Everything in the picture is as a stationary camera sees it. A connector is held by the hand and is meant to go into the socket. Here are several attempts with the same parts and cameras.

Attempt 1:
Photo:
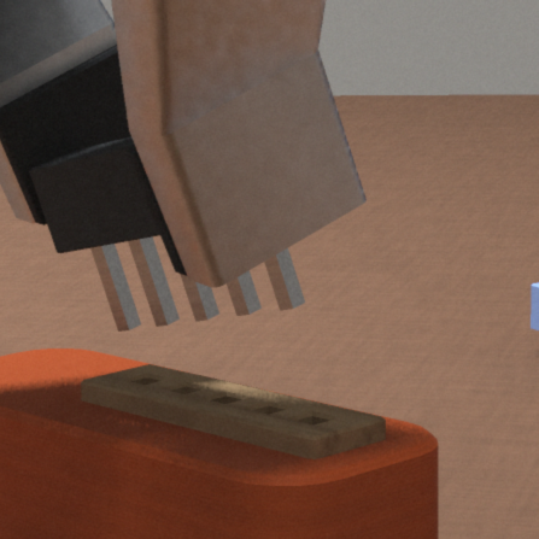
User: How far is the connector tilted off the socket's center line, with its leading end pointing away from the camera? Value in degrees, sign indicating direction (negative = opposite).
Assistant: -2
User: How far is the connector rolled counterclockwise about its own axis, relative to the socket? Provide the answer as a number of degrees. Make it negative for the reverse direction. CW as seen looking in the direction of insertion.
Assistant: 2
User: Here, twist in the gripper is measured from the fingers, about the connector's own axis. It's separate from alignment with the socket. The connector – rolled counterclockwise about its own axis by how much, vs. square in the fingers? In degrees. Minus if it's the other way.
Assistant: 19

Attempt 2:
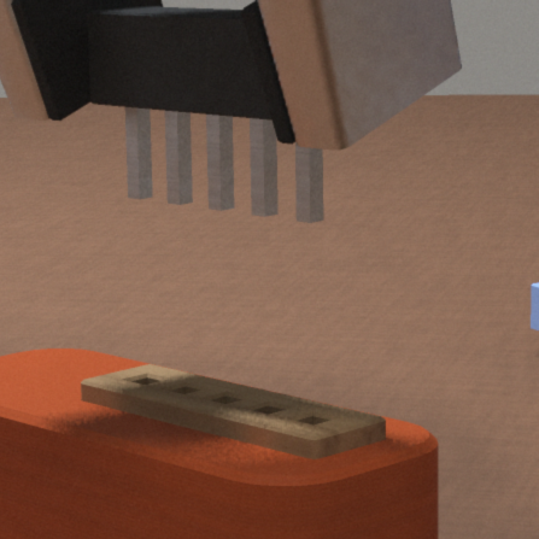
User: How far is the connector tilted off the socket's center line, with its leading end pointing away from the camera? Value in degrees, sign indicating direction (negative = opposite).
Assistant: 0
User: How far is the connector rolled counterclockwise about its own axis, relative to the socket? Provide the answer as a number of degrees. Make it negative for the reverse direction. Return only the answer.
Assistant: 0
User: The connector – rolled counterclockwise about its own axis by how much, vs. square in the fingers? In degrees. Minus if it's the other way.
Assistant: 0

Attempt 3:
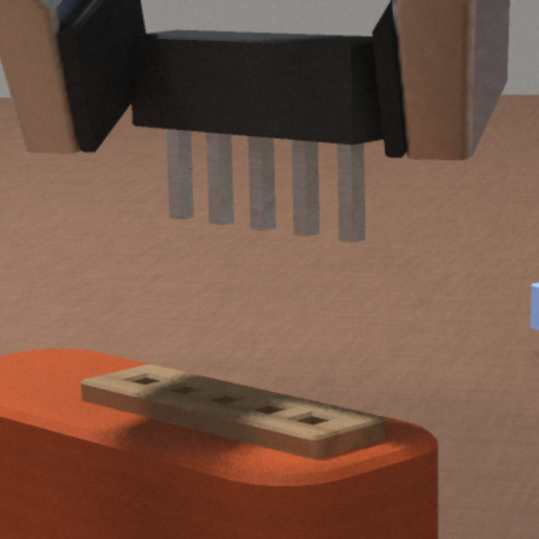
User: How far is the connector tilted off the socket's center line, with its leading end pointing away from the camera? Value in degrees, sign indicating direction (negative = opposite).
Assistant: 0
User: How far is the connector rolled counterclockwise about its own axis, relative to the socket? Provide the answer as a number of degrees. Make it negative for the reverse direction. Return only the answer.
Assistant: 0
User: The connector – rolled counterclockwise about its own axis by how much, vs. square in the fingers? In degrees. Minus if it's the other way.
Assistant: -27

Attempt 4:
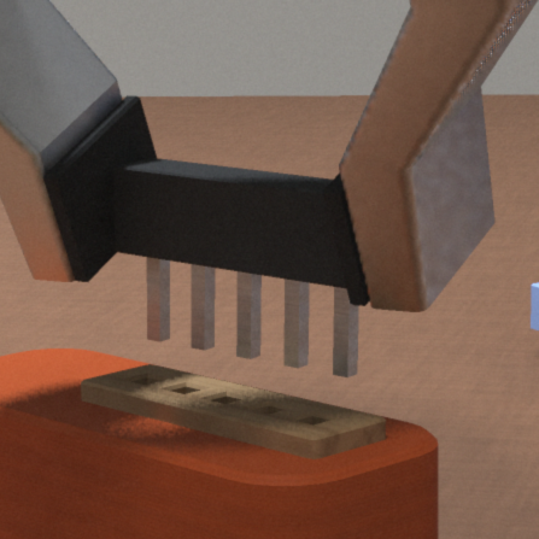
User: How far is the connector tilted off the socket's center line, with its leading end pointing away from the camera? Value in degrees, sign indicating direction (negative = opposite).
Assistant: 1
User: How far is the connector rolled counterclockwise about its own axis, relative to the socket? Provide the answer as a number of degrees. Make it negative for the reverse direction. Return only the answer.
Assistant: 10
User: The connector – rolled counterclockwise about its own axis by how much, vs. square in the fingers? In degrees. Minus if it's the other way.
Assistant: -5

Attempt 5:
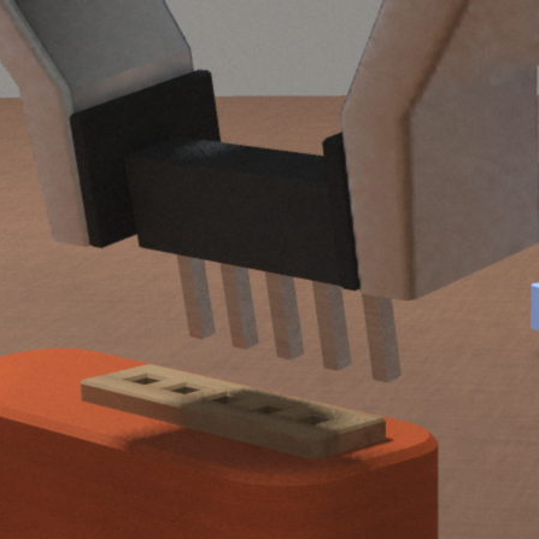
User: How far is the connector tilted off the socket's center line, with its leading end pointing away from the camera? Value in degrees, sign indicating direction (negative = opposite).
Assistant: 8
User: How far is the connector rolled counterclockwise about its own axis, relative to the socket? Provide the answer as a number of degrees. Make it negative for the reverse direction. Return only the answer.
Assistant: 0
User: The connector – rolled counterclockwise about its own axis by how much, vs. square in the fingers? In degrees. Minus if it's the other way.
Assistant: 0

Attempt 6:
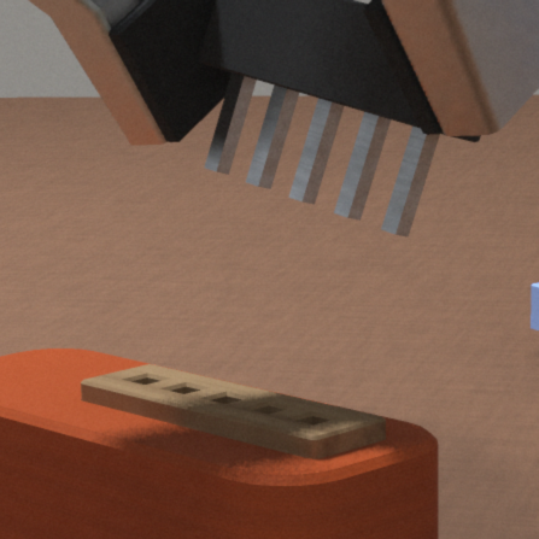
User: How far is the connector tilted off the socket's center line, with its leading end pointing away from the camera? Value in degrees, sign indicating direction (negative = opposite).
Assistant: -5
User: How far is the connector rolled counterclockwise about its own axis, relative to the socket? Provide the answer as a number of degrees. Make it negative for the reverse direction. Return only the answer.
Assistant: 0
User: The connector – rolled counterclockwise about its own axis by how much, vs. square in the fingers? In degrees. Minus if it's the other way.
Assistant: 3

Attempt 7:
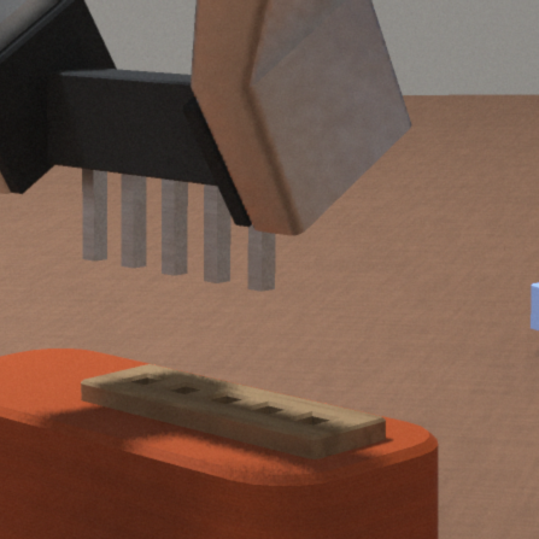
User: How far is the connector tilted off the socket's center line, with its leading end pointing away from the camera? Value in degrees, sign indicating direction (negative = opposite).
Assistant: -1
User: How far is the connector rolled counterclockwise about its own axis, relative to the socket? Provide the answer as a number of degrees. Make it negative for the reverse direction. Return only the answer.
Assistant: 0
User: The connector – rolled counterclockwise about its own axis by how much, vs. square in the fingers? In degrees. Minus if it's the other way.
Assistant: 0

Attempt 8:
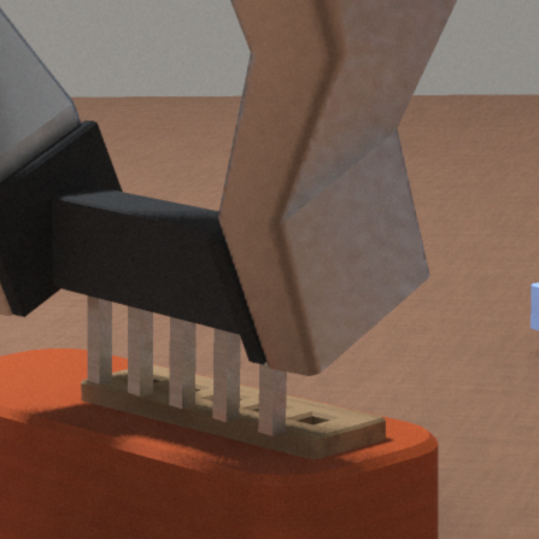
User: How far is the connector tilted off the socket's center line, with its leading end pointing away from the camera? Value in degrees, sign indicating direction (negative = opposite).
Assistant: 2
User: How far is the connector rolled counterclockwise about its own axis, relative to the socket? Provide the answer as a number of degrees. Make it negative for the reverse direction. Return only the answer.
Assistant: 2
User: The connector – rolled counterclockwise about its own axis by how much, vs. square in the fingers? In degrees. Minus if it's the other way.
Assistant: 0
